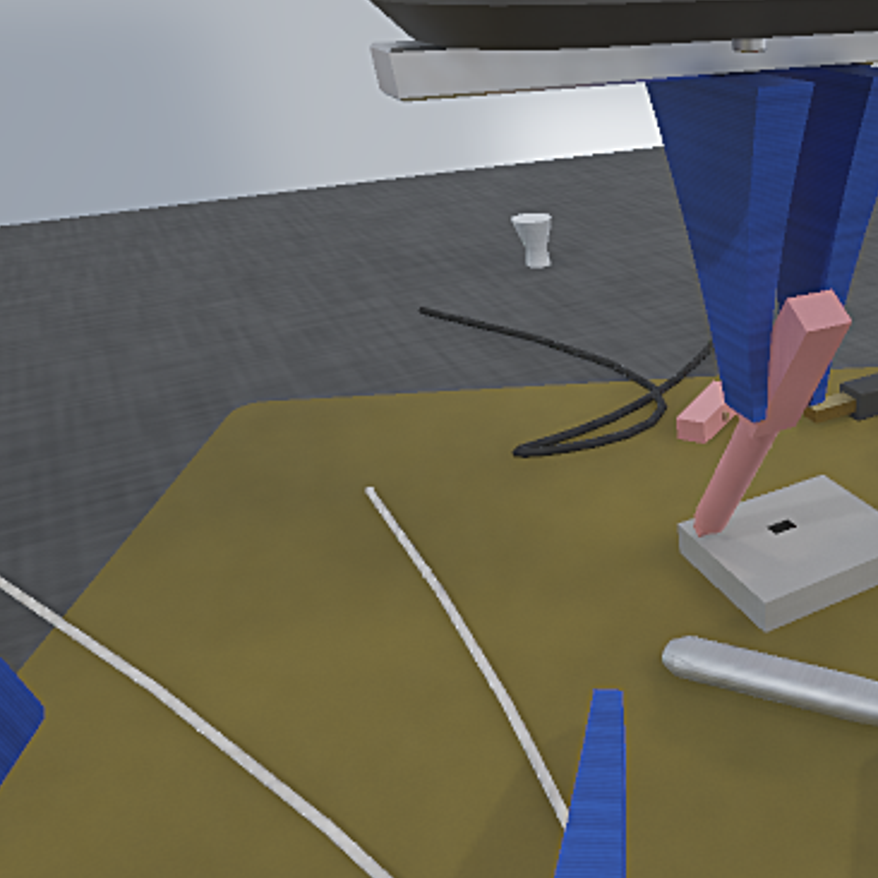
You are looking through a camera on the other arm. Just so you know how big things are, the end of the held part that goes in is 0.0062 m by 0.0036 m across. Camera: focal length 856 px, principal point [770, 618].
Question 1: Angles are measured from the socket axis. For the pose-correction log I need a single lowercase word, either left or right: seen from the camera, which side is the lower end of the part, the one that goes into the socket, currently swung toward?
left
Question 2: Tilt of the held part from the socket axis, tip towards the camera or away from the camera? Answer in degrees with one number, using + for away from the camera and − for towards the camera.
28
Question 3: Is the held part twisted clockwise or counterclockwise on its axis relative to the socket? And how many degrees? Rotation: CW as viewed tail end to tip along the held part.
Can't tell exactly from this view: somewhere between 9° clockwise and 37° counterclockwise. A closer look or another angle would help.
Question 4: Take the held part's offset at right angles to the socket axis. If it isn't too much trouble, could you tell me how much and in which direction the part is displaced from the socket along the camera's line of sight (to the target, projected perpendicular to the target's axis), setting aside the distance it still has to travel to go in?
5.0 mm toward the camera
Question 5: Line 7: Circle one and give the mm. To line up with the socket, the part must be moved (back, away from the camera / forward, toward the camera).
Back, away from the camera, 5.0 mm
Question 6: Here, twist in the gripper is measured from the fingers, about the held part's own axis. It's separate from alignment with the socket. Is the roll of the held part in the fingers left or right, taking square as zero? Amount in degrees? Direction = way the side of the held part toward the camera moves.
Hard to tell from this view: somewhere between 16° left and 30° right. I'd look again from closer, or from another side.
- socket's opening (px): [781, 526]
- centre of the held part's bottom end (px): [705, 528]
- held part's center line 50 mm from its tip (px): [763, 418]
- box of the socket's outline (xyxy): [766, 519, 796, 534]
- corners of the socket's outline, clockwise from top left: [766, 527], [787, 519], [796, 526], [775, 534]
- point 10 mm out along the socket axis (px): [782, 495]
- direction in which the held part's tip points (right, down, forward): [-0.32, 0.39, 0.87]
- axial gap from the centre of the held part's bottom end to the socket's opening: 2.9 mm
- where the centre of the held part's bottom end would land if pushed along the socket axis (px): [706, 538]
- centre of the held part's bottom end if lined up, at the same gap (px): [781, 517]
